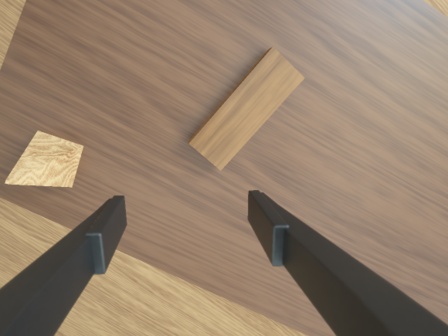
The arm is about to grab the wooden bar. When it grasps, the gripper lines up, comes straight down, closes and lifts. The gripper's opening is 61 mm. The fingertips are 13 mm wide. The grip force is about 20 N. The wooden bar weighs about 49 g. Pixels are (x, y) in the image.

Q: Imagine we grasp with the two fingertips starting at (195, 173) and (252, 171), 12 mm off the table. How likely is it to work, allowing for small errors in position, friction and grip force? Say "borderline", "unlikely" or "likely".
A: unlikely
